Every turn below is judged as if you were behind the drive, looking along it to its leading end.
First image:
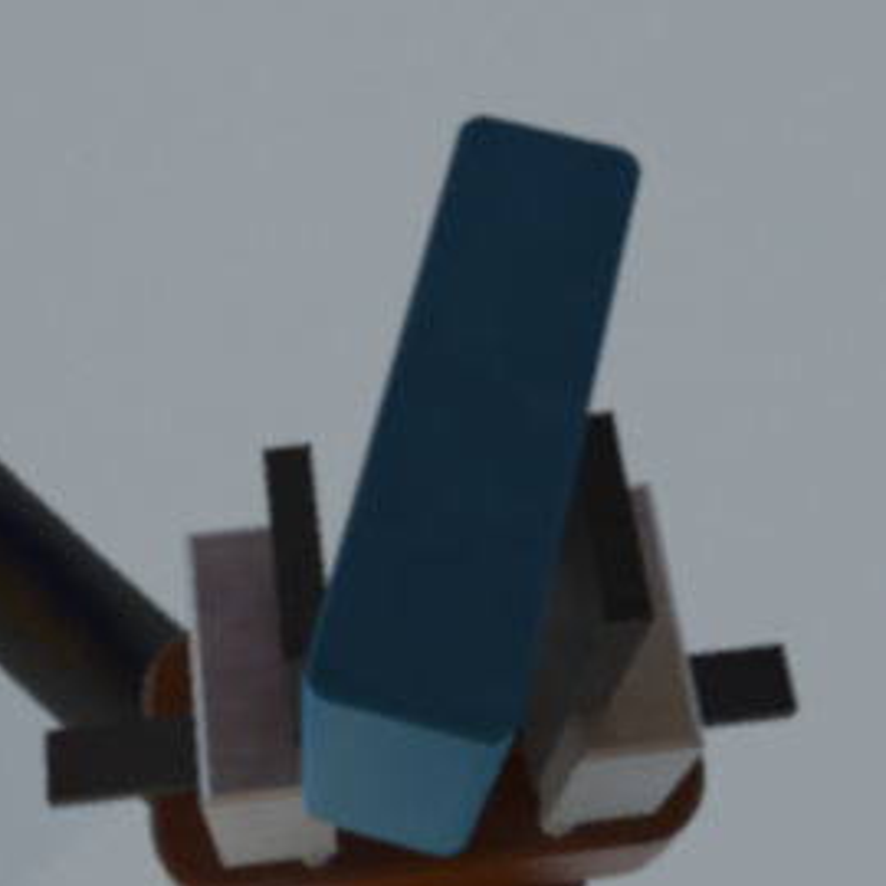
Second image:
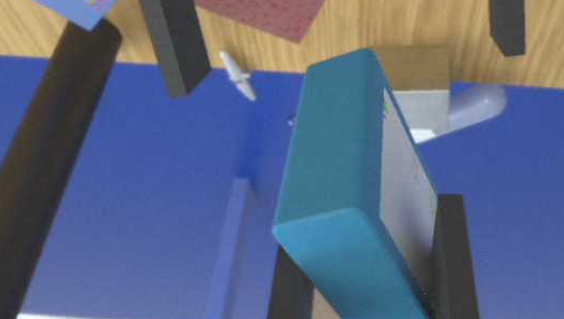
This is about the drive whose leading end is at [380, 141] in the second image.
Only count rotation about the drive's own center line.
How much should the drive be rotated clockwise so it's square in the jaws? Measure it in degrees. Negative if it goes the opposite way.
22
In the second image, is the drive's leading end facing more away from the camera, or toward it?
away
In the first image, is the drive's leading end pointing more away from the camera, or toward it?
toward
